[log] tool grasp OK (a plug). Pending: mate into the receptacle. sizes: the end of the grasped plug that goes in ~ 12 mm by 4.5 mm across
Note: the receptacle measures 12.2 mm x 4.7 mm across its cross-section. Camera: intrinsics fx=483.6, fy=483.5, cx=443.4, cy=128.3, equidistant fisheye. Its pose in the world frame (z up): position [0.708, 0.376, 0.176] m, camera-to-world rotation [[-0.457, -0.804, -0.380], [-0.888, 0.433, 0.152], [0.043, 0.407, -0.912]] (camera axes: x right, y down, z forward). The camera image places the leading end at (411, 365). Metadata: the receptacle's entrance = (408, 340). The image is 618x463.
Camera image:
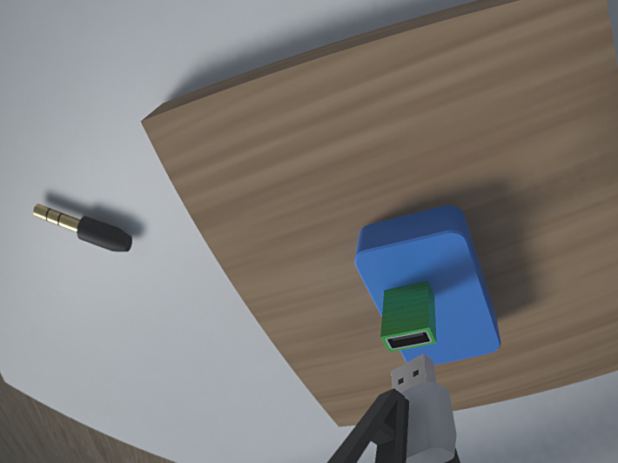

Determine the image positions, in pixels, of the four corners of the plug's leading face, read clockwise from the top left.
(390, 370), (423, 352), (433, 360), (400, 377)

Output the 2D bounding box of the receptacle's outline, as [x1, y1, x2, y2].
[386, 331, 430, 348]

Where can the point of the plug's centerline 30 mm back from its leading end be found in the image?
(421, 454)

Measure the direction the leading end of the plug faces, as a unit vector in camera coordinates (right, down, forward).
[-0.12, -0.38, 0.92]

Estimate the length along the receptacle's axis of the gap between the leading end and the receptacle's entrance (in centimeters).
1.01 cm

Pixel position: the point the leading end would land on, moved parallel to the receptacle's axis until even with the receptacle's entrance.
(412, 339)

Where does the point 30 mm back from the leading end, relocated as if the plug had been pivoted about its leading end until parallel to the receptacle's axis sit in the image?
(411, 456)

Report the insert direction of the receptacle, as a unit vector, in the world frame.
[0.00, 0.00, -1.00]

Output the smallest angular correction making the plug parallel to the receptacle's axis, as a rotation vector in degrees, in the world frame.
[-5, 1, 0]

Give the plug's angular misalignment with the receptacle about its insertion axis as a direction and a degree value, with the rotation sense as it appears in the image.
anticlockwise 21 deg

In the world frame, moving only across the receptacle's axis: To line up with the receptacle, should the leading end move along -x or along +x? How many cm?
+x, 0.02 cm

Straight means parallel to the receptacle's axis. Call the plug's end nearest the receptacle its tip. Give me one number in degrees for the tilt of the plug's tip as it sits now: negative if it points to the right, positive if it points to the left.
+4°

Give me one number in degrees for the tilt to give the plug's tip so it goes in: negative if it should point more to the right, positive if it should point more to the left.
-4°

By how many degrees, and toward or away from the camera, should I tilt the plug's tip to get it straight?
2 degrees, toward the camera.

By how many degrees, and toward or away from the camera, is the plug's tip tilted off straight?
2 degrees, away from the camera.

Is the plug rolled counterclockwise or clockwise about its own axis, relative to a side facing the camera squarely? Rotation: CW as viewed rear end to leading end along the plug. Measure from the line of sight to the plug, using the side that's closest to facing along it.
Counterclockwise

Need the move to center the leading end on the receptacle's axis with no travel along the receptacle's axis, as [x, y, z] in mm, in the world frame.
[0.2, 1.1, 0.0]
